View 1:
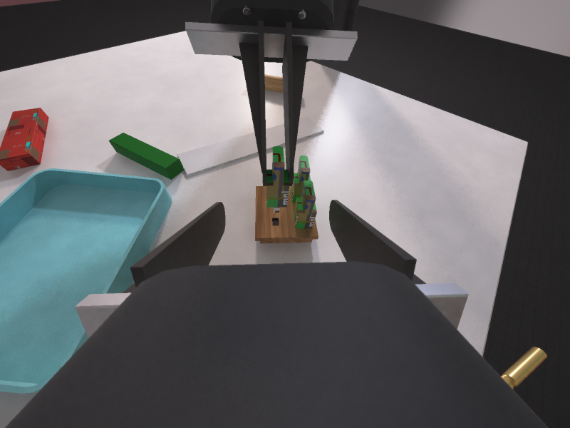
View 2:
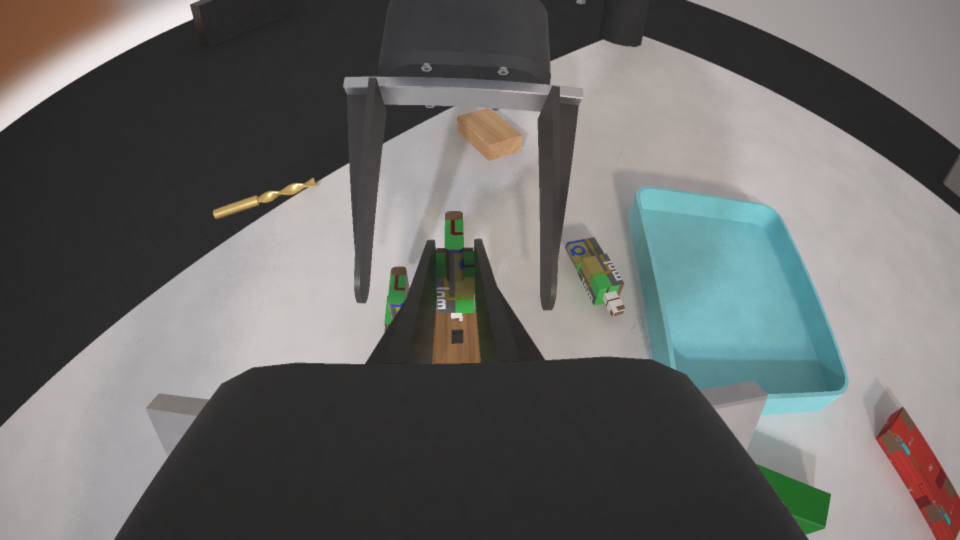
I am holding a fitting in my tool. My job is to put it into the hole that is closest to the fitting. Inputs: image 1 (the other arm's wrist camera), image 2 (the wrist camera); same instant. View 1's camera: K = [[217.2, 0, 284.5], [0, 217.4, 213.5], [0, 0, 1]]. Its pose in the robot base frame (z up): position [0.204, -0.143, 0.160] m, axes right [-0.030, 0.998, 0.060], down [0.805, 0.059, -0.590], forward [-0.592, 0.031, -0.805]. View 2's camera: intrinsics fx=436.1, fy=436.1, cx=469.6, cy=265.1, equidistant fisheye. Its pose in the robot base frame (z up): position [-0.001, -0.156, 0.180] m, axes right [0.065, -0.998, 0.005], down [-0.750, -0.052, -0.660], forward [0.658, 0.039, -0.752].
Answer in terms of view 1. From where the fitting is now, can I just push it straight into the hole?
Yes. It's lined up and straight, so slide it straight in.
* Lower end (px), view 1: [276, 209]
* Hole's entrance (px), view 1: [275, 221]
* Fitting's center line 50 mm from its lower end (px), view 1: [278, 156]
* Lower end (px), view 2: [456, 315]
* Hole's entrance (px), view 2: [457, 336]
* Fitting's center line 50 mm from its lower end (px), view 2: [454, 229]
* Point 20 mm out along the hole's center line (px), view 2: [456, 311]
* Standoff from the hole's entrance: 17.0 mm
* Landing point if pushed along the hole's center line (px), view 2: [457, 336]
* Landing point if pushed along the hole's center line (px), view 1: [275, 221]
